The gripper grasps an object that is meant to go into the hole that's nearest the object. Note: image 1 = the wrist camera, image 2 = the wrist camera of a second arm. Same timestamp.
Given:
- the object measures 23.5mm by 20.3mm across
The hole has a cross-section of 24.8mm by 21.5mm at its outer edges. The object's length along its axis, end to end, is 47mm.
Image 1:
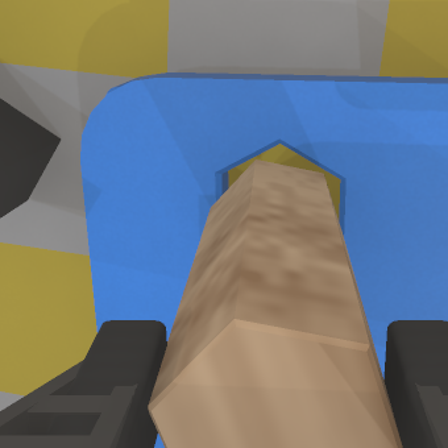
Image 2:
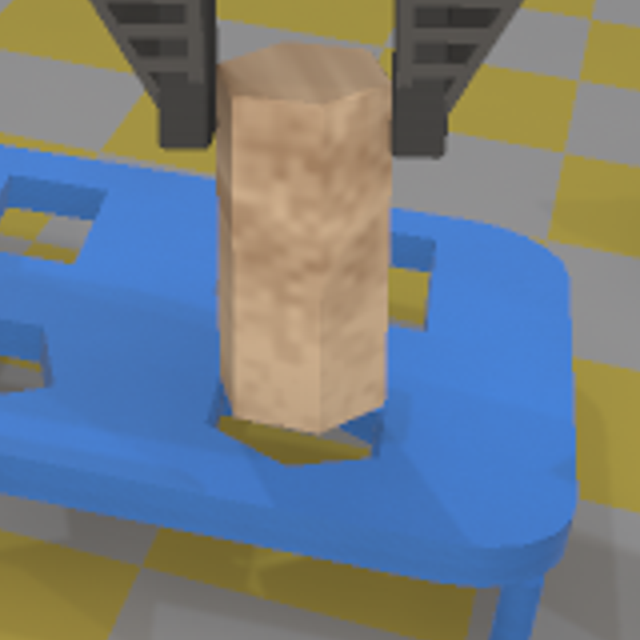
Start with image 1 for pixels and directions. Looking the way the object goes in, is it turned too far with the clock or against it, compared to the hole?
Against it

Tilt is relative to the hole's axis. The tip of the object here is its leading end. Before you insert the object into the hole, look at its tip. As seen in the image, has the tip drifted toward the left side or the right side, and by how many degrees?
The left side, 6.9 degrees

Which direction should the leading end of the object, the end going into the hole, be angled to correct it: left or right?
right

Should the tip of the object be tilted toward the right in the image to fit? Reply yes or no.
yes

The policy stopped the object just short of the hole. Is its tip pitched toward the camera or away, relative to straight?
Its tip is pitched away from the camera.
